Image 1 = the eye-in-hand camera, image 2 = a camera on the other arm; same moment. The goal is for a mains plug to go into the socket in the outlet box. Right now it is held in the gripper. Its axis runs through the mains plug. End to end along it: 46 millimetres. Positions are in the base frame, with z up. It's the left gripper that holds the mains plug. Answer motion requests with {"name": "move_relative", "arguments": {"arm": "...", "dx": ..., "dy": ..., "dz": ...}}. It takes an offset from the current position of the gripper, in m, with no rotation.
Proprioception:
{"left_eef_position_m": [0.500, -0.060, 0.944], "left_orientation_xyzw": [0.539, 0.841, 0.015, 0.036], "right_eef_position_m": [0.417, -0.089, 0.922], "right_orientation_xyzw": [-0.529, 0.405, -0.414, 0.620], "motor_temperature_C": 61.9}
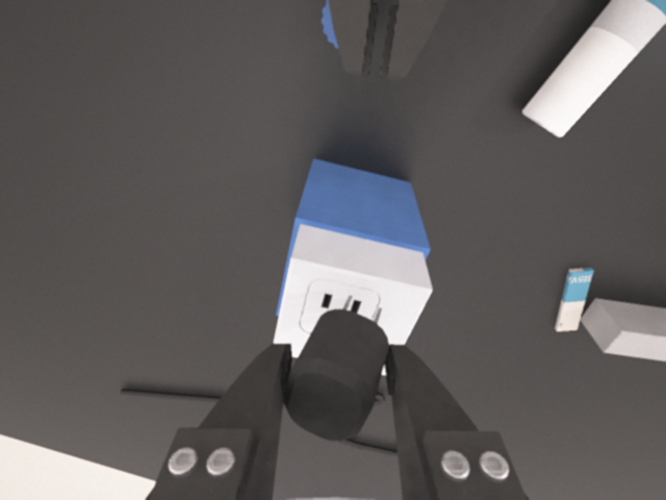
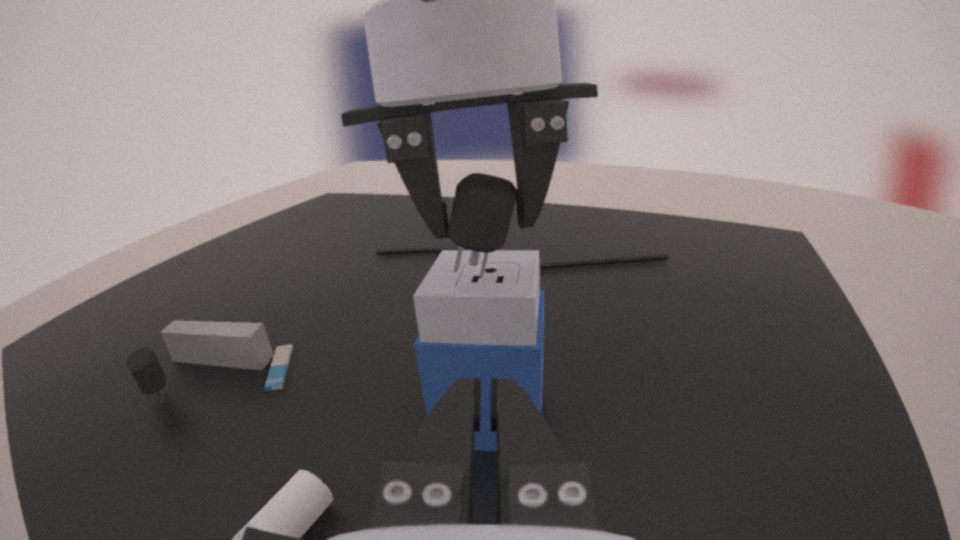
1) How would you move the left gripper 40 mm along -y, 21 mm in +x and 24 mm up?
{"name": "move_relative", "arguments": {"arm": "left", "dx": 0.021, "dy": -0.040, "dz": 0.024}}
